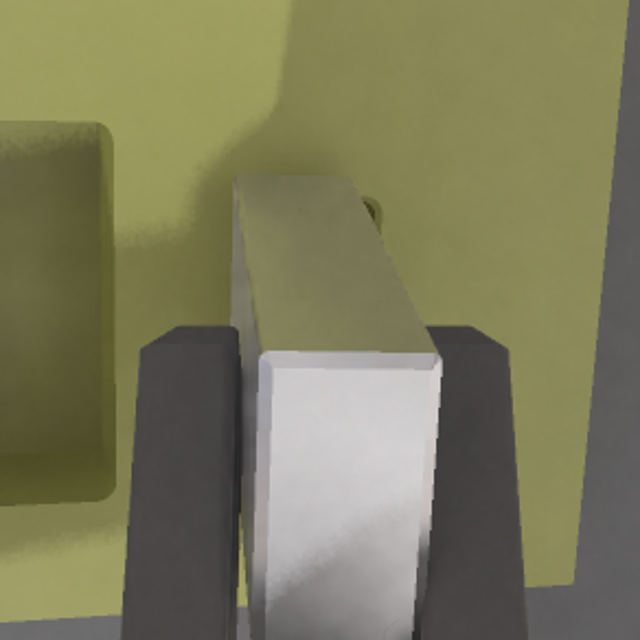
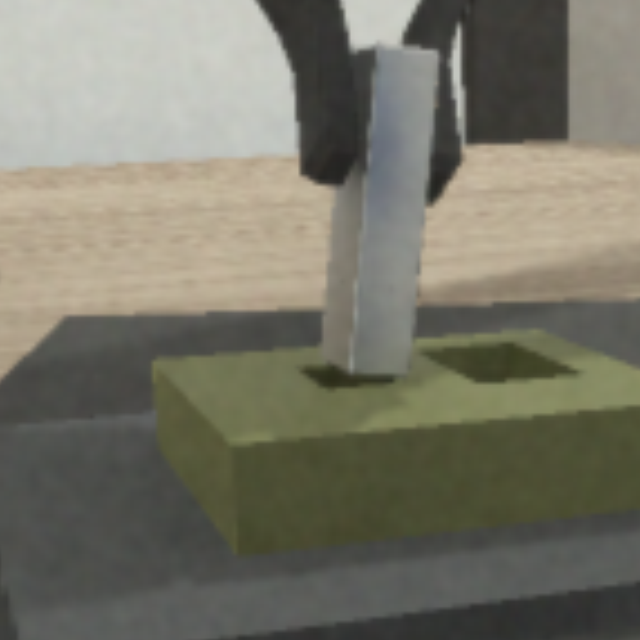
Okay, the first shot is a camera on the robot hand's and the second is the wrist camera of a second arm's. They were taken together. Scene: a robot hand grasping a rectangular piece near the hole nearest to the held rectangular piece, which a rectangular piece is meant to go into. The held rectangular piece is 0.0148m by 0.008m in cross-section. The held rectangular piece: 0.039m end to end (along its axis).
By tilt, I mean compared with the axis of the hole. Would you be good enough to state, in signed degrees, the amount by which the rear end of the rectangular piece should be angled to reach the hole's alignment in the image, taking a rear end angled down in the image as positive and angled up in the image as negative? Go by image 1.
-2°
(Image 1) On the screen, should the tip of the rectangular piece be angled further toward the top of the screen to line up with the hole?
No
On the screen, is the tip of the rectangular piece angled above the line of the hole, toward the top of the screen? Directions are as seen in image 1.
Yes
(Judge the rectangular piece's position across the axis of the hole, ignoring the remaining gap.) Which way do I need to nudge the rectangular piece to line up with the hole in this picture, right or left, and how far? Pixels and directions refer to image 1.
Right, 1.7 mm
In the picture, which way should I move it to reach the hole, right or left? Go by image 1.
right
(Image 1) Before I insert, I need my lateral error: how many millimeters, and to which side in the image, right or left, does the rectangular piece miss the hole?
1.7 mm, left
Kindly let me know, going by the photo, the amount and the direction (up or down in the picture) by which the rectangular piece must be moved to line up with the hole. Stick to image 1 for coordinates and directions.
Down, 2.7 mm
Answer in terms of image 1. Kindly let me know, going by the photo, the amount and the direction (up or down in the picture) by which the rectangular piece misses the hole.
Up, 2.7 mm
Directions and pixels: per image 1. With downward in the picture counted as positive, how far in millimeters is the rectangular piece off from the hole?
-2.7 mm
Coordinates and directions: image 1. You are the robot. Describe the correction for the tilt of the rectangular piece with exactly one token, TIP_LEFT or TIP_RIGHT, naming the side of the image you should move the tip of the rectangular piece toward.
TIP_LEFT
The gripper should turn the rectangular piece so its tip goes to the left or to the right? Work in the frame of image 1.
So the tip goes to the left.
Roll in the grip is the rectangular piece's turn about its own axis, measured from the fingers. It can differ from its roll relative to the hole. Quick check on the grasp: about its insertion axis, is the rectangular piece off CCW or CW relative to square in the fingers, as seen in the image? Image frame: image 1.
CW
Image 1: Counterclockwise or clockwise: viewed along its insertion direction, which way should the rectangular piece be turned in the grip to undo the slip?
It should be turned counterclockwise in the grip.
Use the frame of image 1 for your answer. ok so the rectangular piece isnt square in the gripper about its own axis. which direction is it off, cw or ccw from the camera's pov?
cw
